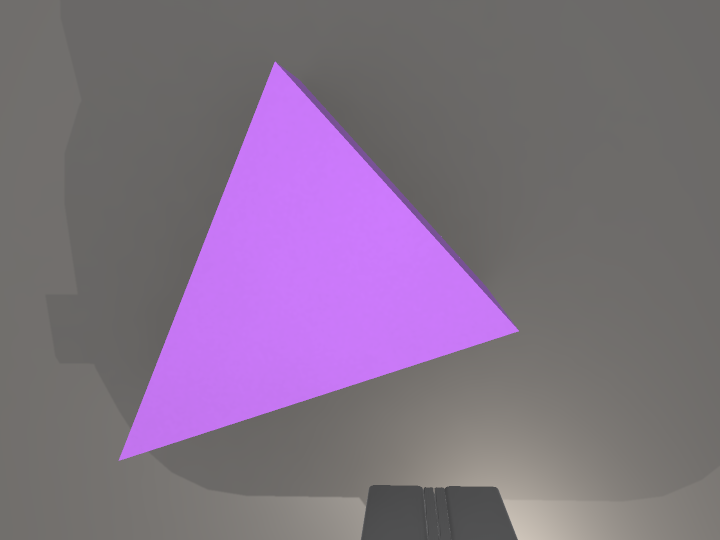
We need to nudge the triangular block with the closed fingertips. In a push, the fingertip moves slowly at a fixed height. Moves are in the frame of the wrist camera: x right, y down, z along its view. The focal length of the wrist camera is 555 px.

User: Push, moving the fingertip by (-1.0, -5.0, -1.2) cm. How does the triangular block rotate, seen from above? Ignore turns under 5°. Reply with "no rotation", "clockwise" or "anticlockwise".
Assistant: anticlockwise
